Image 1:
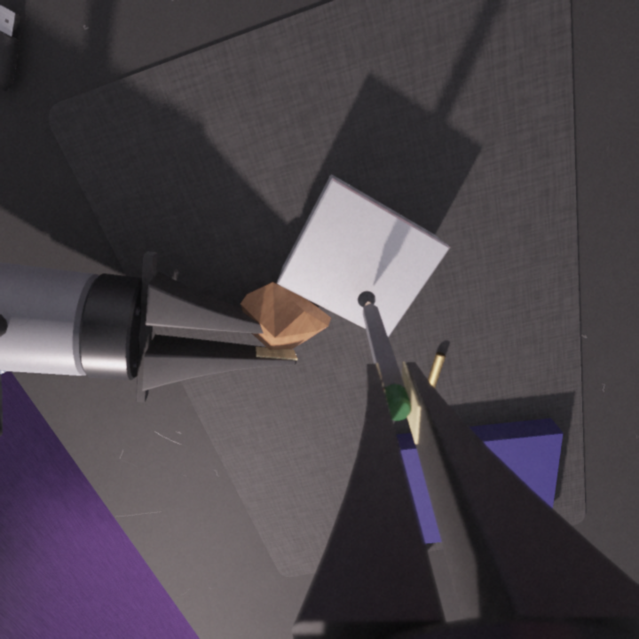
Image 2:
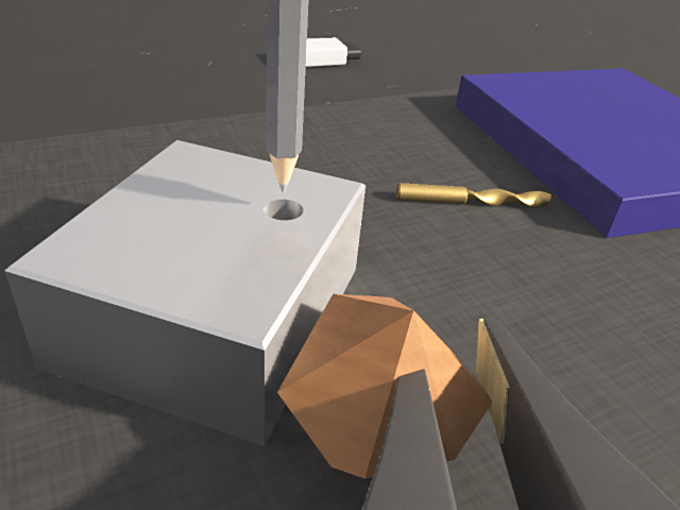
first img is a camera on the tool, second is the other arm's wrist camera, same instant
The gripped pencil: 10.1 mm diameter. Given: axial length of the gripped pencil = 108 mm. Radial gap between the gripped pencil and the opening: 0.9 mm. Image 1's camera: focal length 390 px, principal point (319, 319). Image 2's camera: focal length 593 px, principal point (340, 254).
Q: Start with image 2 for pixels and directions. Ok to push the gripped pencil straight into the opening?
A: Yes. It's lined up and straight, so slide it straight in.
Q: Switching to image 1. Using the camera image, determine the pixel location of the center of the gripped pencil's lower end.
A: (367, 302)
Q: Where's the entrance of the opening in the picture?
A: (366, 299)
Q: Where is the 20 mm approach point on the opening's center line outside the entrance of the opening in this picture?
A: (370, 311)
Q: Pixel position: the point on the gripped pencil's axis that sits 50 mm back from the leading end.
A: (378, 339)
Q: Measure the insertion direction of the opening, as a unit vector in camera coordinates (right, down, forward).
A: [0.01, -0.40, 0.91]
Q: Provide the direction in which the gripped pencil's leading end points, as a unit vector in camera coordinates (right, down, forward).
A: [0.01, -0.40, 0.91]
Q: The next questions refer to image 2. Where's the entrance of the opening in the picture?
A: (283, 209)
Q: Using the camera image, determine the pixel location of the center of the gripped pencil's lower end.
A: (283, 191)
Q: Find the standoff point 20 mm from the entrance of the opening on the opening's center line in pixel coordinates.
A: (285, 149)
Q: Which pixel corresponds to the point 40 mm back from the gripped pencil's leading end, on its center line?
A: (286, 56)
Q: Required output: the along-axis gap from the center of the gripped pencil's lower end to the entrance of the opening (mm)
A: 6 mm
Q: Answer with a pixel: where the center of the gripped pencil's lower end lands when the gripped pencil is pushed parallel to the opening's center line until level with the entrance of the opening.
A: (282, 209)
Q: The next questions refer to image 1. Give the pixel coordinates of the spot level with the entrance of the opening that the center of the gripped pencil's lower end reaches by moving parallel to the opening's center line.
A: (366, 298)
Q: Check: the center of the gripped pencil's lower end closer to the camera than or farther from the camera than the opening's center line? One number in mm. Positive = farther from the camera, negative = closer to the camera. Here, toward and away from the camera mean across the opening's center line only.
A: 0
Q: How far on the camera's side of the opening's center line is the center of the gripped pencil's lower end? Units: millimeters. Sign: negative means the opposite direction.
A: 0
